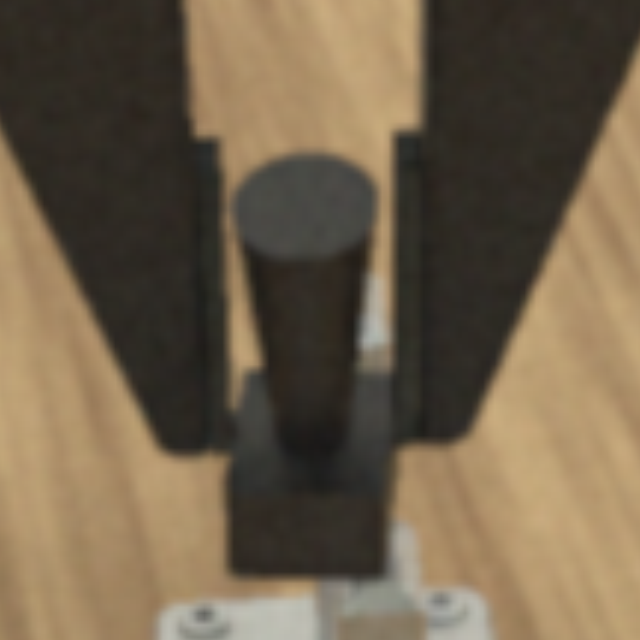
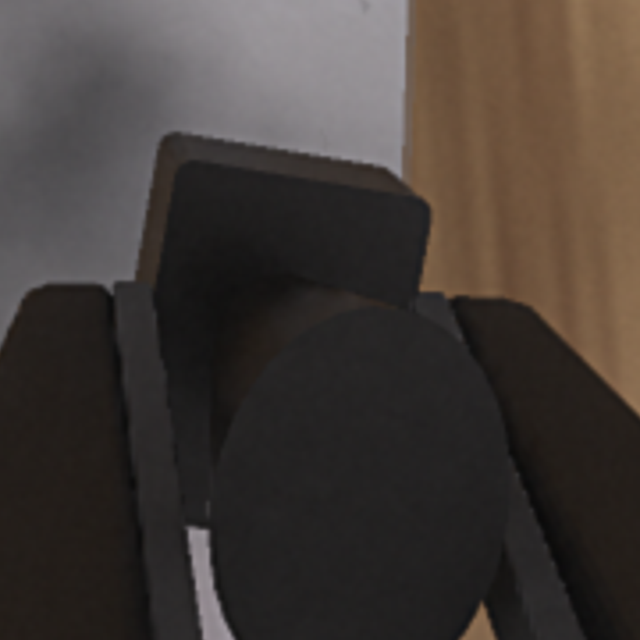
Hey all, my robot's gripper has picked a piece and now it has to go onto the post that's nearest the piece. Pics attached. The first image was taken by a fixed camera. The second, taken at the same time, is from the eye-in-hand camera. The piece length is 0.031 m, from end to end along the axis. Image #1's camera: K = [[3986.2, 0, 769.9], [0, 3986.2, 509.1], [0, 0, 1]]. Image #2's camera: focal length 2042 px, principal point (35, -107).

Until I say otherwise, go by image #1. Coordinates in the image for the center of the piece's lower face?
(315, 517)
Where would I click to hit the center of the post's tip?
(375, 553)
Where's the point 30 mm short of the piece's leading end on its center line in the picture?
(305, 215)
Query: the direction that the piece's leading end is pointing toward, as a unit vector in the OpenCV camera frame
[-0.04, 0.81, 0.58]
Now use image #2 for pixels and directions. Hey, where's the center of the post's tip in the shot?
(330, 388)
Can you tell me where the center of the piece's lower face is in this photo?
(249, 313)
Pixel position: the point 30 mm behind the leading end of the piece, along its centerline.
(354, 499)
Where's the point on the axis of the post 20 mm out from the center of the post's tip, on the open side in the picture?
(408, 491)
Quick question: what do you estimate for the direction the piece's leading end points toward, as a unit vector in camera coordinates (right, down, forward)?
[-0.04, -0.05, 1.00]
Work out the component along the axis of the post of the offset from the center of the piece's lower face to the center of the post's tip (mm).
1 mm
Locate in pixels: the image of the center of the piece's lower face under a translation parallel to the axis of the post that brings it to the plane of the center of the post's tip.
(247, 309)
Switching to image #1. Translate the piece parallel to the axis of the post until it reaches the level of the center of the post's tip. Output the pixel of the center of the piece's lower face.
(315, 528)
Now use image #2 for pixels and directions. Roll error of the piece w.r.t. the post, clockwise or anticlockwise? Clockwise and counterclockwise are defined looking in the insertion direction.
clockwise
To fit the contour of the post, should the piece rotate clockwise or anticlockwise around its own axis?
anticlockwise
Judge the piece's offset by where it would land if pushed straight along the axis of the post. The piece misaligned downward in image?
No
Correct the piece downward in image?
Yes
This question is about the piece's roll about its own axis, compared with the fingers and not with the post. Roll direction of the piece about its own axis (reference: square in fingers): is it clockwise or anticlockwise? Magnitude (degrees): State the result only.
clockwise, 7°
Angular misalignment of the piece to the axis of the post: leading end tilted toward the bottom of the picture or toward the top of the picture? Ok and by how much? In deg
up, 3°
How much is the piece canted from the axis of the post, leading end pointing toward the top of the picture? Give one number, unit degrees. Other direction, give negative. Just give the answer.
3
